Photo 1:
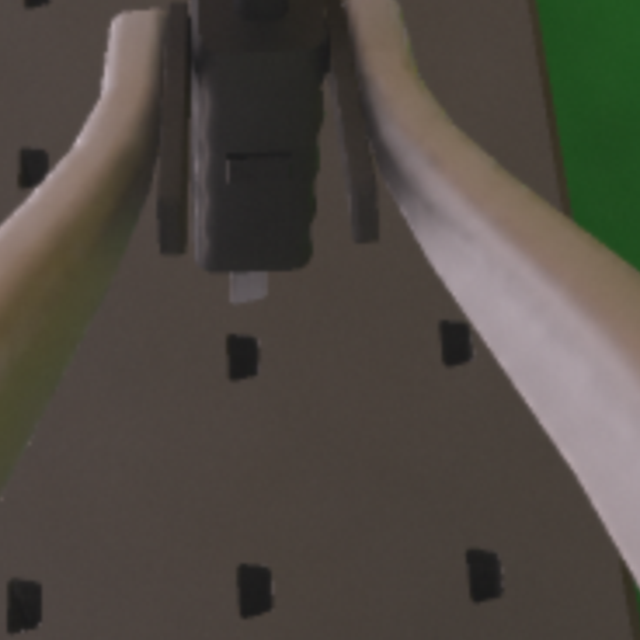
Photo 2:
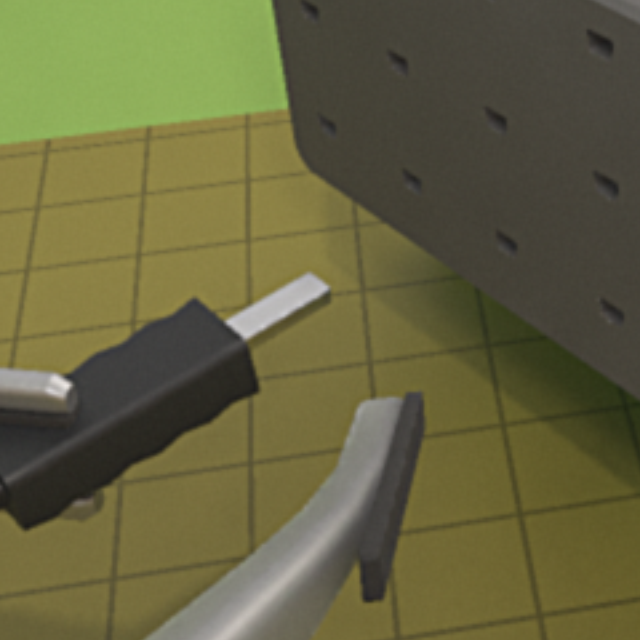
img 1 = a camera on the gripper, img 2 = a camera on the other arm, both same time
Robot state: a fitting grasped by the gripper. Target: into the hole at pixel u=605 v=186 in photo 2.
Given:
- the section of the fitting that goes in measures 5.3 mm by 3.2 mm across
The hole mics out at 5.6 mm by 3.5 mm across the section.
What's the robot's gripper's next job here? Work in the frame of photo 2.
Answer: Swing the fitting's rear end 2 deg toward the top of the picture and 2 deg to the near side, pivoting on its tip. Shift the fitting 6.9 mm toward the bottom of the picture and 9.9 mm to the near side. Then guide it straight in.
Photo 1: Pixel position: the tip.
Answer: (247, 278)
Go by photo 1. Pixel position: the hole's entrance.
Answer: (243, 356)
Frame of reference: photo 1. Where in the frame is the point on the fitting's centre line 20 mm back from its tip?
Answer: (251, 173)
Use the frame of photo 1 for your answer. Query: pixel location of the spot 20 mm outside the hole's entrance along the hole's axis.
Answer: (236, 275)
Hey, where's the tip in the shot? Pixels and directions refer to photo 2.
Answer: (321, 288)
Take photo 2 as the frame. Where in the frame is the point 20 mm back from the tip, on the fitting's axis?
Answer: (199, 360)
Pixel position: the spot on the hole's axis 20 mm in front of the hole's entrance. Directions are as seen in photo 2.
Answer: (503, 244)
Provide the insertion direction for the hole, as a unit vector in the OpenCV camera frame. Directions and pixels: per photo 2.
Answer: [0.73, -0.39, 0.56]
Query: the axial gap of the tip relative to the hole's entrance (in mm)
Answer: 43.3 mm
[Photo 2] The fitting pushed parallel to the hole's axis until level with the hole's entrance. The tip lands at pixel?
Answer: (553, 163)
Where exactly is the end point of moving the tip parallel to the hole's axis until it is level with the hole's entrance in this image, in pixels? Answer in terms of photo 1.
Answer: (262, 459)
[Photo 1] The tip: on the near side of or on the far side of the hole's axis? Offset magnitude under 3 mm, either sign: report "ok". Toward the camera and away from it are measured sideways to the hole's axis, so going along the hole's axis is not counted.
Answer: near side
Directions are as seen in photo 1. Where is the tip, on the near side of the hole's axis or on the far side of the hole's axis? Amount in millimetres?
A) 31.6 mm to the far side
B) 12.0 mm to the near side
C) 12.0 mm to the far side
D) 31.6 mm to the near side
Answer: B
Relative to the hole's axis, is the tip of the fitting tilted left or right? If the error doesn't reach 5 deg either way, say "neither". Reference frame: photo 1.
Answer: neither
